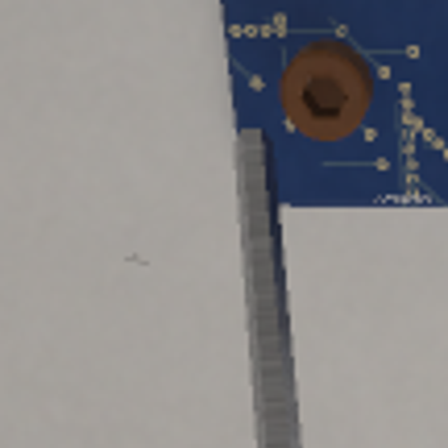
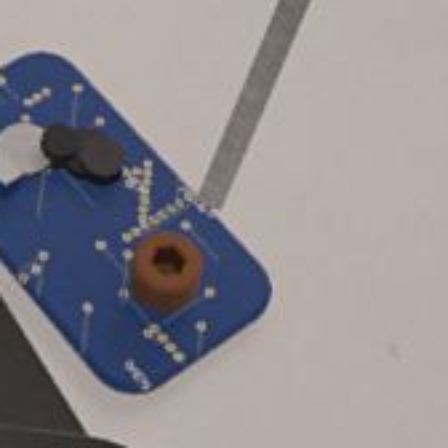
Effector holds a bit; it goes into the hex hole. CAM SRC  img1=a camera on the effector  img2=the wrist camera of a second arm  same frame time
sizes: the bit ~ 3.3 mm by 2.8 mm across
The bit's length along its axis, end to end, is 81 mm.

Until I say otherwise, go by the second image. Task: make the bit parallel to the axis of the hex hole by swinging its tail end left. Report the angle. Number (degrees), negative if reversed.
+6
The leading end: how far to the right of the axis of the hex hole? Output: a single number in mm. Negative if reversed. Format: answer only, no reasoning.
+2.5
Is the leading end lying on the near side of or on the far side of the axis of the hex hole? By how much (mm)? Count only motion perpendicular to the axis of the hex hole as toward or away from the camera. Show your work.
The second image: leading end at [209, 202], hex hole at [168, 260]
The first image: leading end at [253, 141], hex hole at [322, 96]
Let g be the gap along the axis, d the offset away from the second image's camera, and s the offset to the right in the second image
s ≈ 2.5 mm
In the second image it looks 6.9 mm out along the axis: 0.52 g + 0.85 d - 0.01 s = 6.9
In the first image it looks -2.7 mm across the axis (right is positive): 0.96 d - 0.29 s = -2.7
Solving: g = 16.7 mm, d = -2.1 mm
Answer: near side, 2.1 mm
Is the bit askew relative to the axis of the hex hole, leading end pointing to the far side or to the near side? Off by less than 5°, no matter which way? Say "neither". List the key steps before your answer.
Leading end at [209, 202]
20 mm back along its center line: [278, 39]
If it were straight, that would be at [242, 89]
The difference has a component of 70.5 px to the far side
At about 8.14 px/mm, that's 70.5 / 8.14 = 8.7 mm
Its tail end leans asin(8.7 / 20) = 26° that way, so its leading end points to the near side
Answer: near side
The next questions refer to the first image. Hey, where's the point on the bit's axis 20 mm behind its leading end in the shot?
[267, 309]
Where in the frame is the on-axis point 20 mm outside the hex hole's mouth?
[286, 153]
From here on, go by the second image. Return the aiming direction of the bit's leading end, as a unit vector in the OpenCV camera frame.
[-0.25, 0.85, 0.45]
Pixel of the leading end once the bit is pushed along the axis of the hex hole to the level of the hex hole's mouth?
[186, 282]
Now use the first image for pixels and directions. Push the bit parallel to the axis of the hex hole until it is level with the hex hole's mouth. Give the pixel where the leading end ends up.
[286, 95]
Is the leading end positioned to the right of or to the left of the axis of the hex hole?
left
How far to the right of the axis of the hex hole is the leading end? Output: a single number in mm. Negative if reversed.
-3.2
